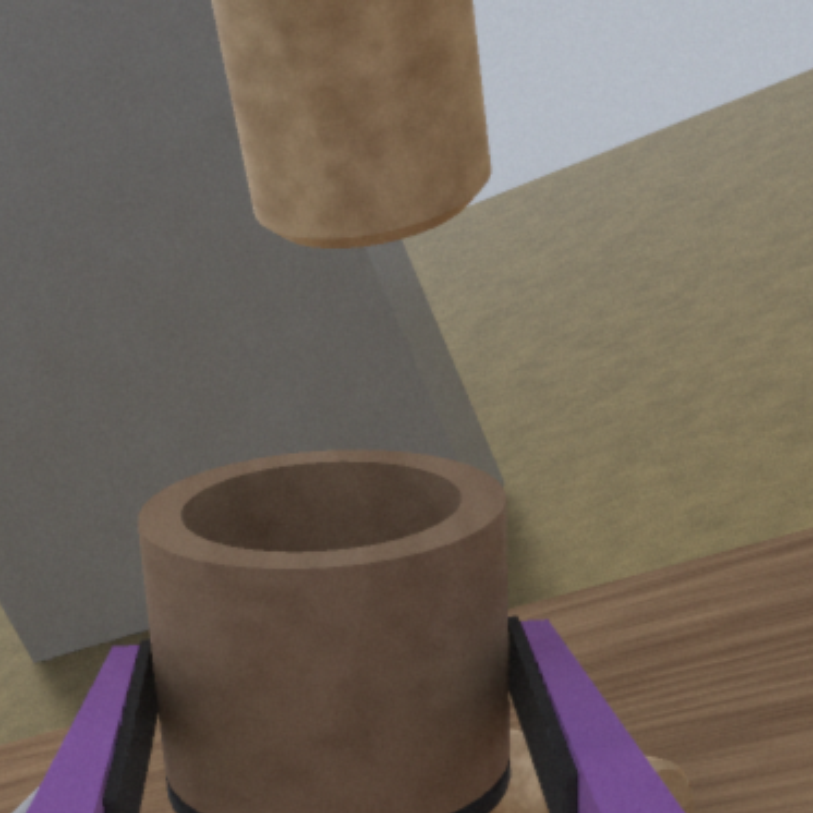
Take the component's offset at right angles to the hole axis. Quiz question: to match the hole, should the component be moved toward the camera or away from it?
Toward it

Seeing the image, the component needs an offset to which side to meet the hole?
The left

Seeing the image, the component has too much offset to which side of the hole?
The right

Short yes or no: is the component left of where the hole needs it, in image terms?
No

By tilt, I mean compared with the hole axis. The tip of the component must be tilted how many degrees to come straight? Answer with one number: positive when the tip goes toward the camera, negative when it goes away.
+13°

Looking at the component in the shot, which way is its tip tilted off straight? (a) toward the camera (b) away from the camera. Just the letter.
b

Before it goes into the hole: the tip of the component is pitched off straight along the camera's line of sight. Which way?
Away from the lens

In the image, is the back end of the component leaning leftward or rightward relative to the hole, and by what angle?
Leftward, 6°

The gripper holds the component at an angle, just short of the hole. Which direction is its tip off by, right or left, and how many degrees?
Right, 6 degrees
